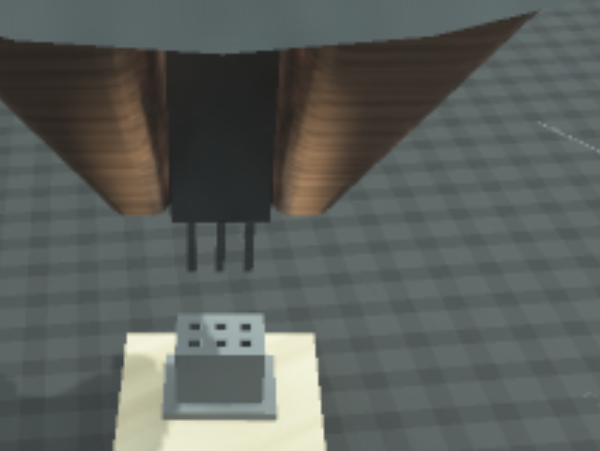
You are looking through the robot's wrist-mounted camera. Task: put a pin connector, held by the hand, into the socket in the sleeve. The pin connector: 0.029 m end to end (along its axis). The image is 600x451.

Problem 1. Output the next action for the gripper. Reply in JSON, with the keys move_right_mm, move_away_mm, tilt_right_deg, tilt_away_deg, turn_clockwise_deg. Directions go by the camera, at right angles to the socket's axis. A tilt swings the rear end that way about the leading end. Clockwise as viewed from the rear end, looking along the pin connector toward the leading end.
{"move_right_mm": 0.1, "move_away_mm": 0.0, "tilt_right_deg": 0, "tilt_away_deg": 0, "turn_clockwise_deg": 0}
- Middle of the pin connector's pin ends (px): (220, 261)
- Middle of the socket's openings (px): (220, 334)
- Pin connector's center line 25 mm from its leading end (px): (222, 58)
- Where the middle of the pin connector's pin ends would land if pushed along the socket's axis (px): (219, 334)
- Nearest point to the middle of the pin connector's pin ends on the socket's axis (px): (220, 261)
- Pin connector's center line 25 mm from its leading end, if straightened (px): (222, 58)
